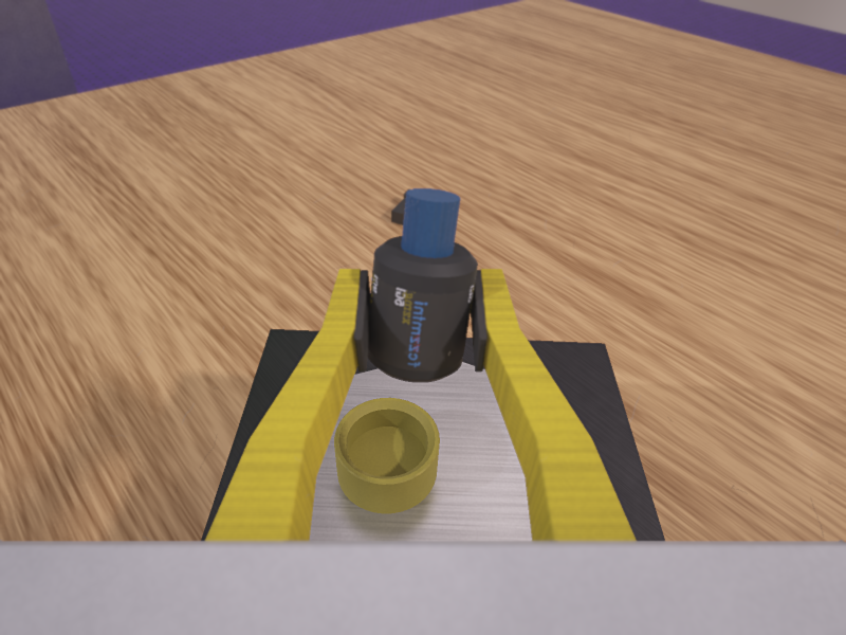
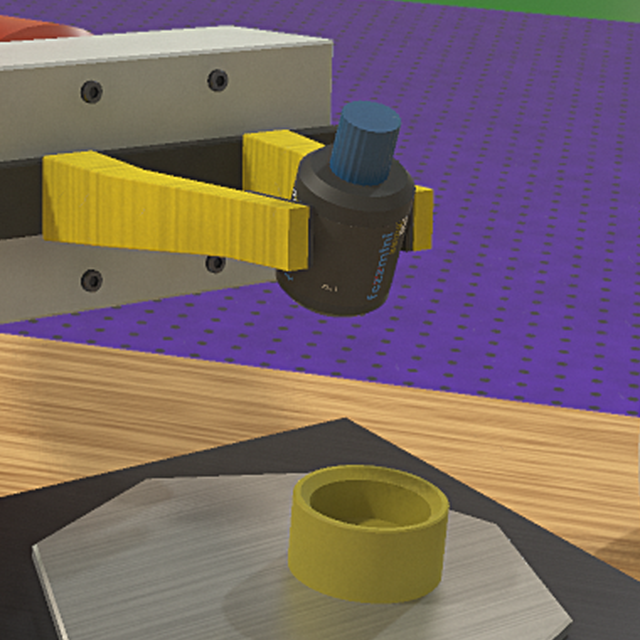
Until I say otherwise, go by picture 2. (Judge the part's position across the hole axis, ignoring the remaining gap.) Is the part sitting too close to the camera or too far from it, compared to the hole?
Too far
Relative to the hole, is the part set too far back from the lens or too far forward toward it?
Too far back from the lens, 2.6 mm.
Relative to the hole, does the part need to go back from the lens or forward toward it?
Forward toward the lens, 2.6 mm.
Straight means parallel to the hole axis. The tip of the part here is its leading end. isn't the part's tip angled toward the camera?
no
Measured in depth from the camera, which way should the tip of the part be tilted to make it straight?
Toward the camera
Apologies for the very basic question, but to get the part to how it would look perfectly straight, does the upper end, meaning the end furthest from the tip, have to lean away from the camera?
Yes
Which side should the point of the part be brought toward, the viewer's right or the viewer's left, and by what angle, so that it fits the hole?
The viewer's right, 7.4°
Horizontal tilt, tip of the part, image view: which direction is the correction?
Right
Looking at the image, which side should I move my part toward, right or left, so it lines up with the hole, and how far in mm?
Right, 11.8 mm
